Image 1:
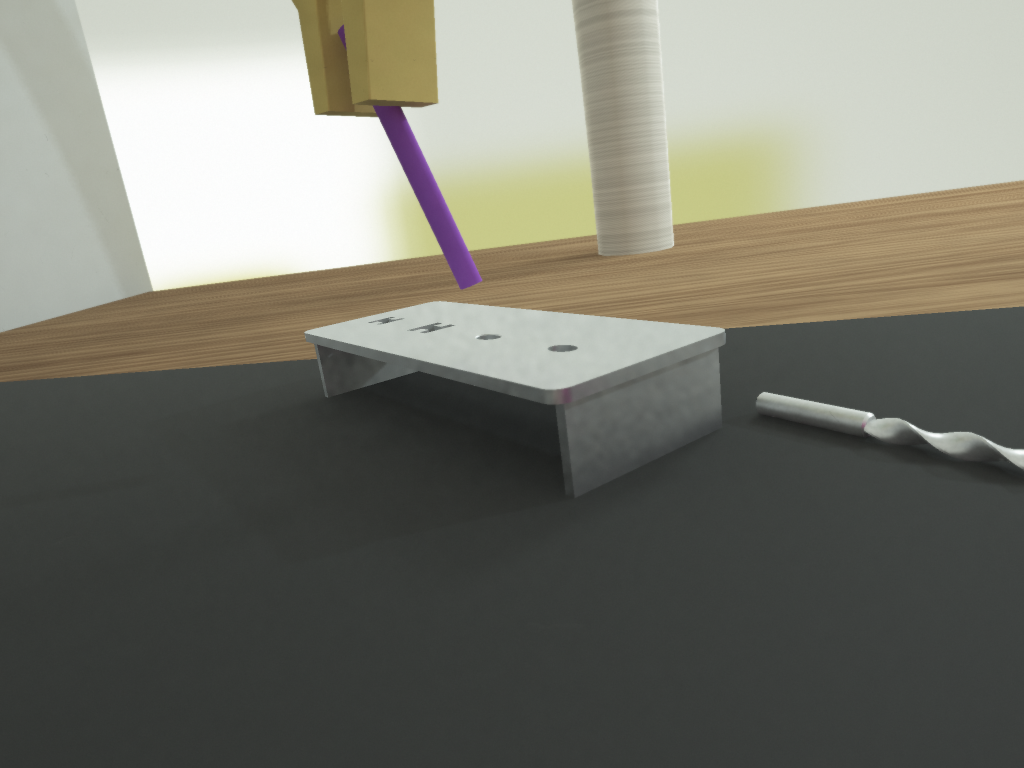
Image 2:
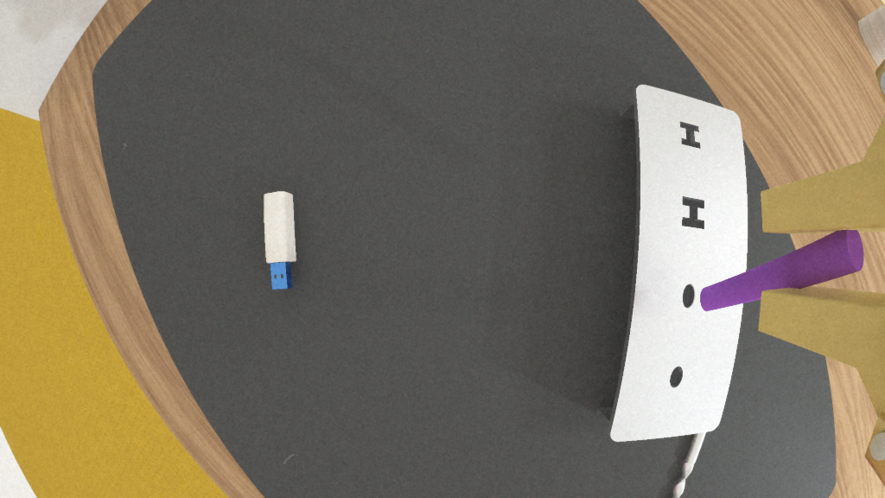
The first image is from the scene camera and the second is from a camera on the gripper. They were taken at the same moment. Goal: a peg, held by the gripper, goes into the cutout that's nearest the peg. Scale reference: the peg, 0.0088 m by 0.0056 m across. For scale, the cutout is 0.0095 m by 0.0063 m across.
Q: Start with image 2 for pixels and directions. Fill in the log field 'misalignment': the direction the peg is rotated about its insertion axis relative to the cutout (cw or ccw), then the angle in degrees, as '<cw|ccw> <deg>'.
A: ccw 5
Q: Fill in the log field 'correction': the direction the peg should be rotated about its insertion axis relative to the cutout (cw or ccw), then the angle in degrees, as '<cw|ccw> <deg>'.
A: cw 5
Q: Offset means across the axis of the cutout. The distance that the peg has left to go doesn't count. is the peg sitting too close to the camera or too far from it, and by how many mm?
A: too close to the camera, 3.4 mm
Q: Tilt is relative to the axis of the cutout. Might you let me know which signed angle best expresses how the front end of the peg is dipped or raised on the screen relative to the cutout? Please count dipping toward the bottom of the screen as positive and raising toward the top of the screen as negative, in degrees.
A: +10°
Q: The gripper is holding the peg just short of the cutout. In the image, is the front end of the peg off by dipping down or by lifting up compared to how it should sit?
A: down
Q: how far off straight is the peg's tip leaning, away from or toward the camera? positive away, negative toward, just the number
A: +14°
